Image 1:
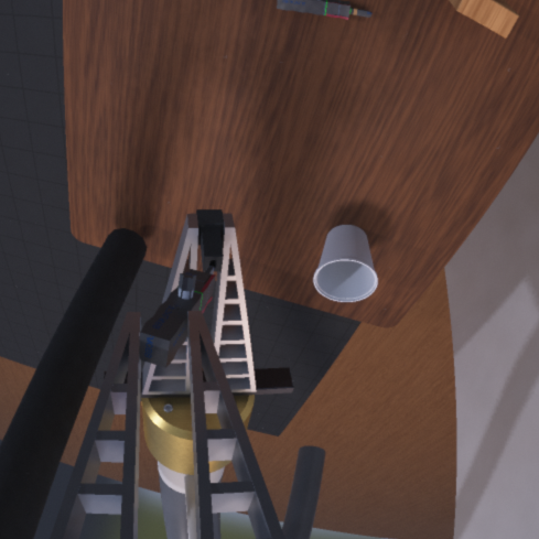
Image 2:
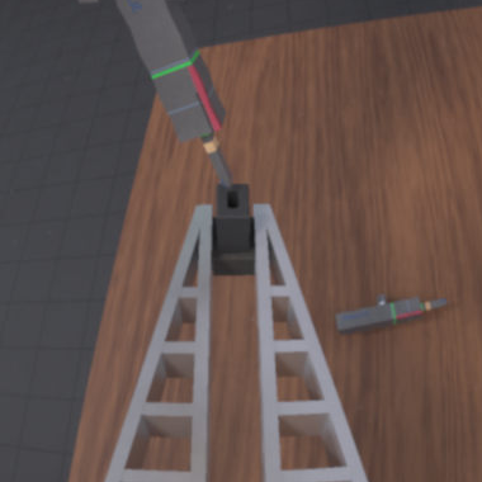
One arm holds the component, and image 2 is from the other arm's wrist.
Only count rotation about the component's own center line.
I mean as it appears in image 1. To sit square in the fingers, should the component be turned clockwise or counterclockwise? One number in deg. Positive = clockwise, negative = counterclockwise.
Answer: -7

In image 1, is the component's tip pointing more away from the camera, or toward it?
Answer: away

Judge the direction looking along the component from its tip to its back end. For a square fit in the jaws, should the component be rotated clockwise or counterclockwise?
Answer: clockwise
